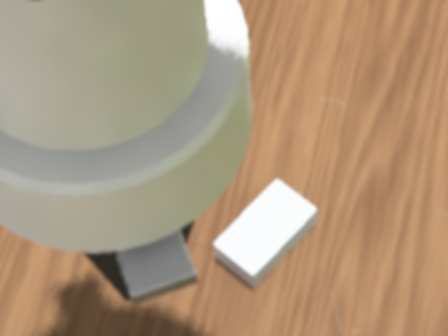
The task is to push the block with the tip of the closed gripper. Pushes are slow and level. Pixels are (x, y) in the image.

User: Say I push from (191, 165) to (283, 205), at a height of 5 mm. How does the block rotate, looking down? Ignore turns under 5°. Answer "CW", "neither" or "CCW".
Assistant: CW
